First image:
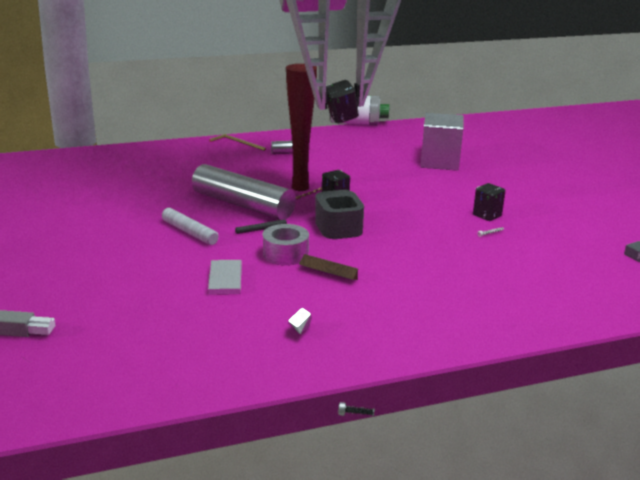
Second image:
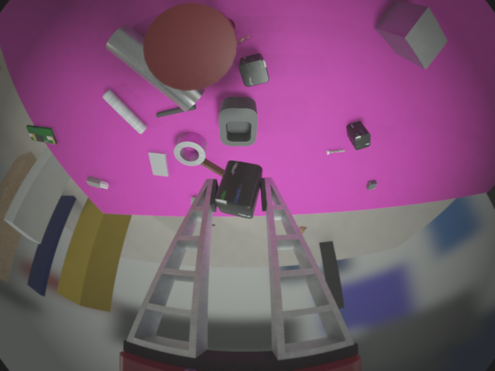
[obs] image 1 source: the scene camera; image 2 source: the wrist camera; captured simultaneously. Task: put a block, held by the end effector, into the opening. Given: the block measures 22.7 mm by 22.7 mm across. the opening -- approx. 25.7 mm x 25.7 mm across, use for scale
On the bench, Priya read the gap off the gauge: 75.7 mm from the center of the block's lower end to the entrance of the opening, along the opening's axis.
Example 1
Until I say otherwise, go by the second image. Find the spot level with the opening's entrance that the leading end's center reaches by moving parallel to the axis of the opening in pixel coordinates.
(245, 113)
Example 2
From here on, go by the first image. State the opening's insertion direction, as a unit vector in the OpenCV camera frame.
[-0.02, 0.89, 0.46]
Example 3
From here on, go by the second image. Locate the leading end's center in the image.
(245, 170)
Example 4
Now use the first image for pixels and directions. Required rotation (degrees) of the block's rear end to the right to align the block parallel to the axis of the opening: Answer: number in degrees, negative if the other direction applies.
9.8
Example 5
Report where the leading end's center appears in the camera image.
(344, 115)
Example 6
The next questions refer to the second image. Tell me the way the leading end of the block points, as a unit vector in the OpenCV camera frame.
[0.24, -0.87, 0.43]
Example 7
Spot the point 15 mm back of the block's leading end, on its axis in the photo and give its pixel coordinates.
(239, 191)
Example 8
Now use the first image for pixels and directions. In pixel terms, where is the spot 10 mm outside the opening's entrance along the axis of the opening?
(341, 192)
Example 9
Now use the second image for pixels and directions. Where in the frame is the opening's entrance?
(238, 131)
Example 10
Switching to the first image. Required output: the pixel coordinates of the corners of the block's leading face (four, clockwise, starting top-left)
(329, 112), (351, 105), (359, 117), (337, 124)
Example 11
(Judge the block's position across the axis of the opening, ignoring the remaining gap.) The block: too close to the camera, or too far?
Too far
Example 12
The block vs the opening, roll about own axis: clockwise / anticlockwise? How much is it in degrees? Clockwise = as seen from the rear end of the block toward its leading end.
anticlockwise, 2.8 deg
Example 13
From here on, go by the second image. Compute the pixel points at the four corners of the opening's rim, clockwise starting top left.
(225, 121), (251, 121), (250, 141), (226, 141)
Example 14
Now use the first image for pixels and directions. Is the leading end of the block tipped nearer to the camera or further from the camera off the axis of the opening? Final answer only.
further
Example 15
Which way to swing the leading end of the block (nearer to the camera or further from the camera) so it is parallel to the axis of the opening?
nearer
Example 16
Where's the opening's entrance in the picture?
(341, 202)
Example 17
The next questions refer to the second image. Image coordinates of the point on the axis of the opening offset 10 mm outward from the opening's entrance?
(238, 137)
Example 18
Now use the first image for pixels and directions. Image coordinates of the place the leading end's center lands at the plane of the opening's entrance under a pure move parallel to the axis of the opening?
(341, 192)
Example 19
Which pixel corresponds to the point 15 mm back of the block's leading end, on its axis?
(341, 100)
